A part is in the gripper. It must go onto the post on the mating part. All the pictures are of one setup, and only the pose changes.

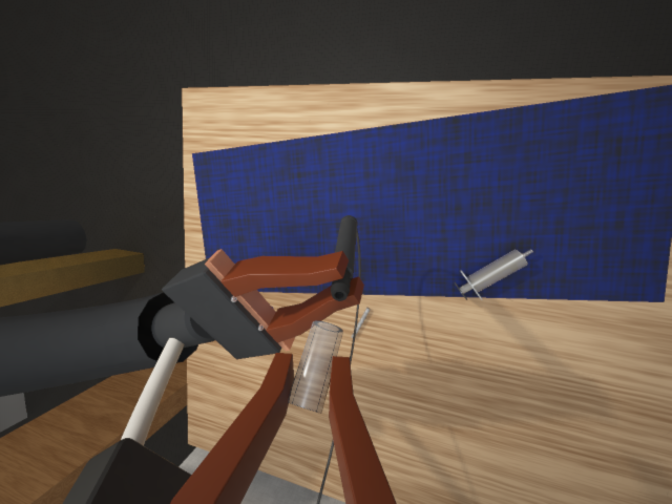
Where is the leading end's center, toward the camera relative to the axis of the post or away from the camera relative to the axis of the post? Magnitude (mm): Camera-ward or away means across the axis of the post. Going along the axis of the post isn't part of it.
away, 2 mm
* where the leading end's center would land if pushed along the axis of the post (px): (332, 297)

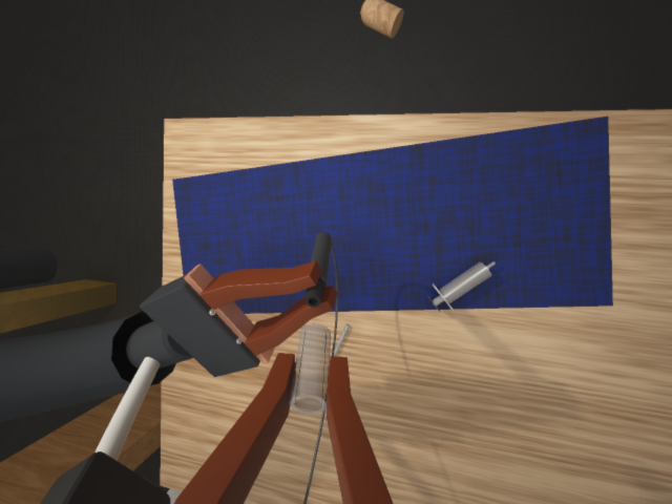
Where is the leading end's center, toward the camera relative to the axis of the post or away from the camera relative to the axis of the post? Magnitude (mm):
away, 1 mm
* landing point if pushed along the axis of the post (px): (319, 304)

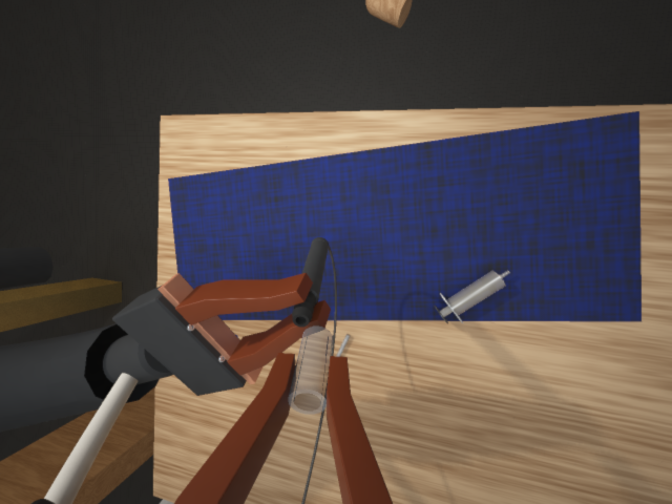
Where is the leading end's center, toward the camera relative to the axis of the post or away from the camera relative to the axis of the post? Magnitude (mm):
away, 8 mm
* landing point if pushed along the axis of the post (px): (318, 335)

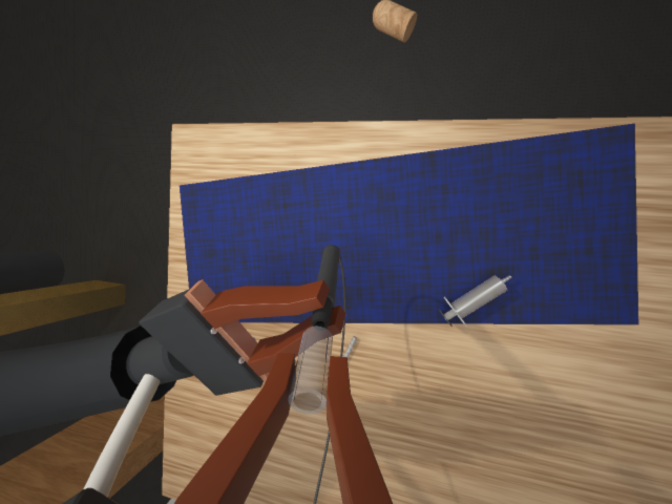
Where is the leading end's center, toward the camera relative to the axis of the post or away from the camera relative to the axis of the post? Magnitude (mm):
0 mm
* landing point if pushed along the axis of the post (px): (319, 324)

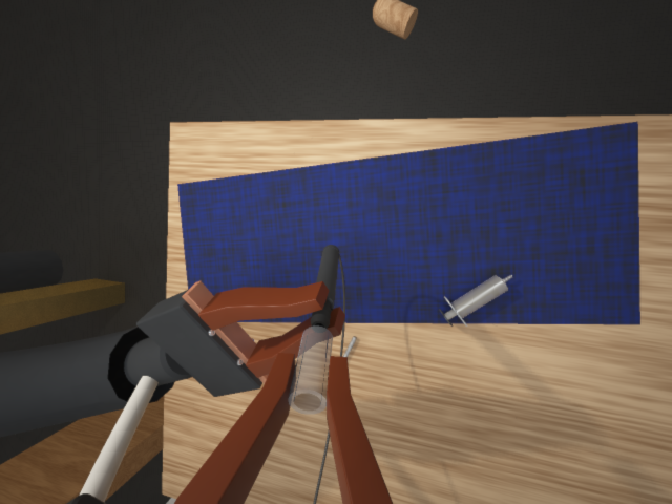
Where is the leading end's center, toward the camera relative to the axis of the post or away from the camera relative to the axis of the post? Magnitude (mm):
0 mm
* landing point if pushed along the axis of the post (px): (319, 327)

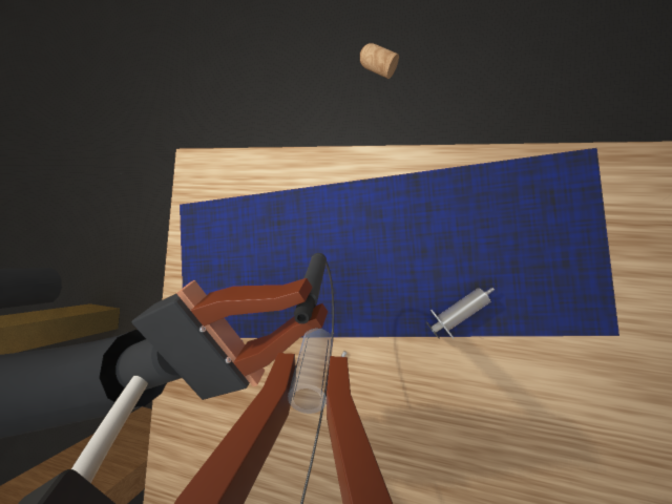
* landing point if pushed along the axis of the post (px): (321, 319)

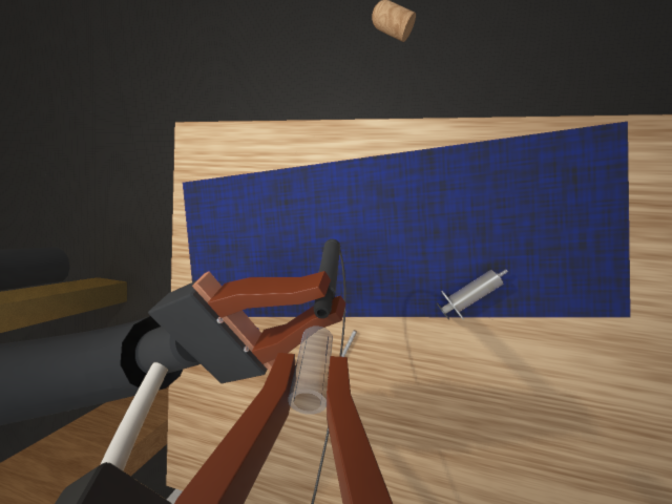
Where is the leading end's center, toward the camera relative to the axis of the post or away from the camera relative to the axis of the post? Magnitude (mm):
0 mm
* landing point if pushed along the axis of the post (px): (321, 313)

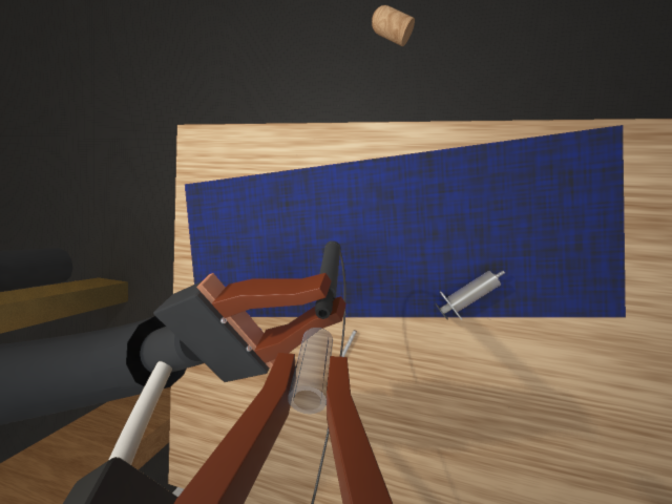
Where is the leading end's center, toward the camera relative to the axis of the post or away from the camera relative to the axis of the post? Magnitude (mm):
toward, 3 mm
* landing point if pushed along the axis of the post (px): (322, 310)
